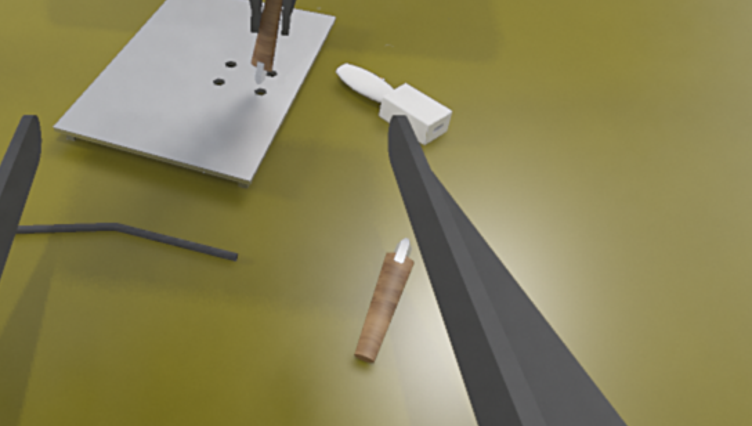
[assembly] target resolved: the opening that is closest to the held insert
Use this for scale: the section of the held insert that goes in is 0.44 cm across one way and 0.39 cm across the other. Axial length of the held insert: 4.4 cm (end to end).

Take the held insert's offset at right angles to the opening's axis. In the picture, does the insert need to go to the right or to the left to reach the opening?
It needs to go to the right.

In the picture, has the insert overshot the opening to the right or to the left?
It has overshot to the left.

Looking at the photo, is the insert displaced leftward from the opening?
Yes

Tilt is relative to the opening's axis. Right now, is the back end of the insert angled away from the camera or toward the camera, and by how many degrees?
Toward the camera, 4 degrees

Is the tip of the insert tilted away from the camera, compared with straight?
Yes

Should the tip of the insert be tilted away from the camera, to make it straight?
No

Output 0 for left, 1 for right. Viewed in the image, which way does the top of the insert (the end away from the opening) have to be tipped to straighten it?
0
